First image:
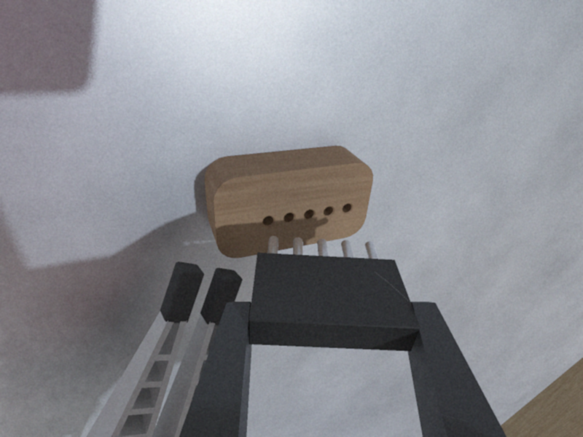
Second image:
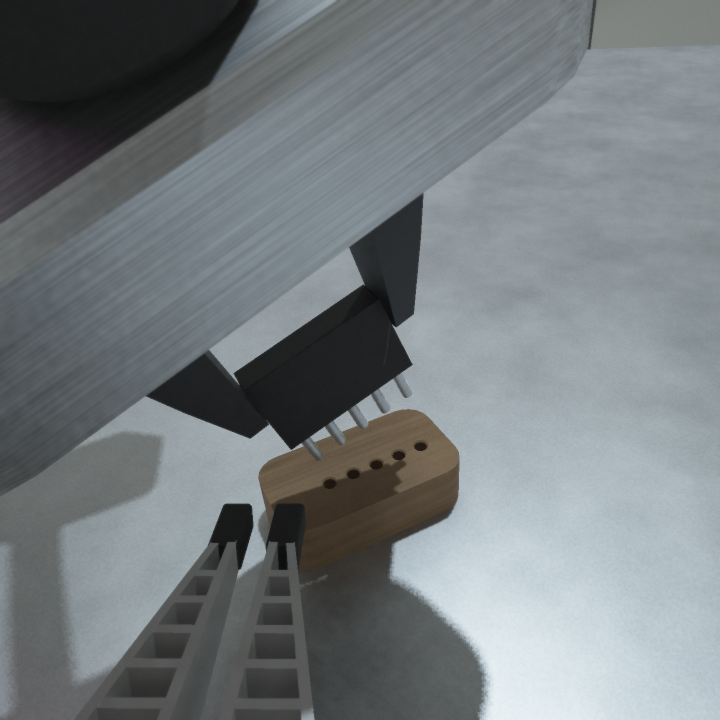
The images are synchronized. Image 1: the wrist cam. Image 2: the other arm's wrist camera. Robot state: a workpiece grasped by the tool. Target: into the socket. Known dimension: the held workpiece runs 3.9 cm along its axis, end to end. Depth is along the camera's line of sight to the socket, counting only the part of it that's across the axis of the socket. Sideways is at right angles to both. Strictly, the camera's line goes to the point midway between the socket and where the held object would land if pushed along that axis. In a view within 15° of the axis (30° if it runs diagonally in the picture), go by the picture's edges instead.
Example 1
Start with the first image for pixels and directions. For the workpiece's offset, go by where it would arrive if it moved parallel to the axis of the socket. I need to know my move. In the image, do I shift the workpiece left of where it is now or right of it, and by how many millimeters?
Right of it, 2.4 mm
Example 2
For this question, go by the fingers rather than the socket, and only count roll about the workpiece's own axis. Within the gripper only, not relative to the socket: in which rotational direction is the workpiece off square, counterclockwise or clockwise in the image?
Clockwise
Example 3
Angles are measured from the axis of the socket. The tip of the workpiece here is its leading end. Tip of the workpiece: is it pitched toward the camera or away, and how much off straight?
Away, 12.2°
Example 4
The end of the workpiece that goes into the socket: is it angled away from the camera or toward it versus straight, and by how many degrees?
Away from the camera, 12.2°
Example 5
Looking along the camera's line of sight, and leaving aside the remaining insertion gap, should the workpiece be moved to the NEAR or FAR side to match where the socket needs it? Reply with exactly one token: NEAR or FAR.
FAR
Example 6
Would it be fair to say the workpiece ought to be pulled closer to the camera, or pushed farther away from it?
pushed
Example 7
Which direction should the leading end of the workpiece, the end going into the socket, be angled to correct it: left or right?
left
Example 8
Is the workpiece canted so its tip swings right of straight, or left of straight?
Right
